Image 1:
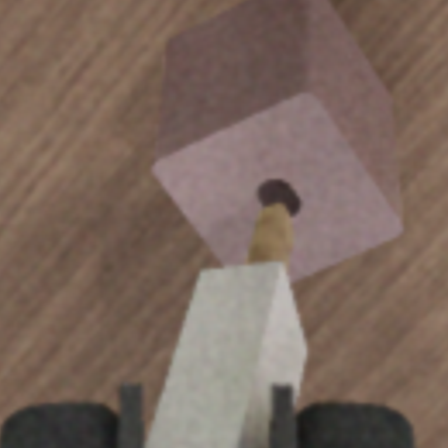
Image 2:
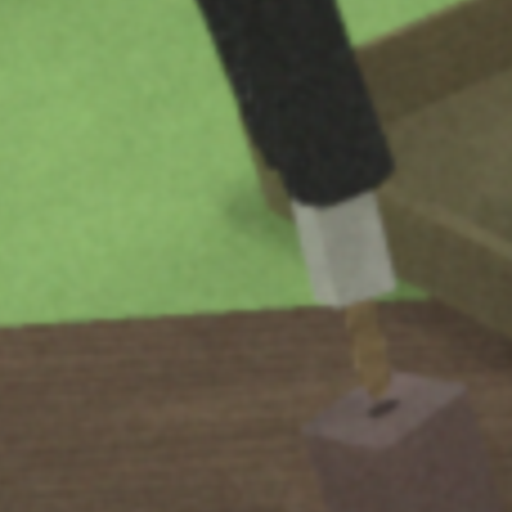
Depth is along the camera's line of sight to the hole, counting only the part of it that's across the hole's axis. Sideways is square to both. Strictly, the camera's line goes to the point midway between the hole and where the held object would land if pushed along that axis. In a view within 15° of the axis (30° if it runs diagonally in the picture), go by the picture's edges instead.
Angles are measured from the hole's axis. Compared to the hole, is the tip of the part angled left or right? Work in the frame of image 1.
Right.
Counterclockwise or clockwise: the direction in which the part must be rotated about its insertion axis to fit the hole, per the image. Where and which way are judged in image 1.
counterclockwise
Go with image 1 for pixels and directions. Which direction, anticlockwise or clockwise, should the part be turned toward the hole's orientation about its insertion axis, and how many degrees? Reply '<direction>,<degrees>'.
anticlockwise,16
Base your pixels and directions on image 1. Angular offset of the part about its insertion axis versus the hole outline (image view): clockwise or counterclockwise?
clockwise
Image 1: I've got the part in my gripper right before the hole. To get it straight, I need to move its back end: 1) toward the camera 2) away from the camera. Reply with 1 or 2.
2
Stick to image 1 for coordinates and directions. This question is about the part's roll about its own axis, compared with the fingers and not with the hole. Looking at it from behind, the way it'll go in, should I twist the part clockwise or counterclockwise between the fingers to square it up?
clockwise
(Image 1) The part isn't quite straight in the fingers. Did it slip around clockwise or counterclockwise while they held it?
It slipped around counterclockwise, 14 degrees.
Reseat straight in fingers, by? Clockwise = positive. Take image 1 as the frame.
+14°
